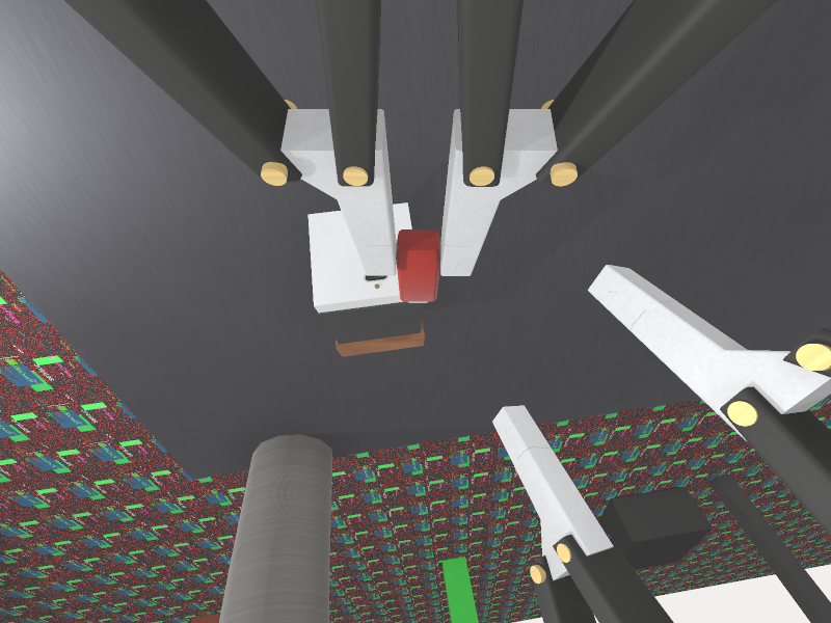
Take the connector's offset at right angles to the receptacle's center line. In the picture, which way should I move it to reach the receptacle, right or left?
left
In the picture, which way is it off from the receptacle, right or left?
right
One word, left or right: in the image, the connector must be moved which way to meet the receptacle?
left
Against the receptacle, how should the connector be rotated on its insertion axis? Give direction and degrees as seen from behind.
Anticlockwise 9°
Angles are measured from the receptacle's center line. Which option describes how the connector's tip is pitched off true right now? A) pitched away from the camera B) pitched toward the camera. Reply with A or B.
B
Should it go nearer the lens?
No
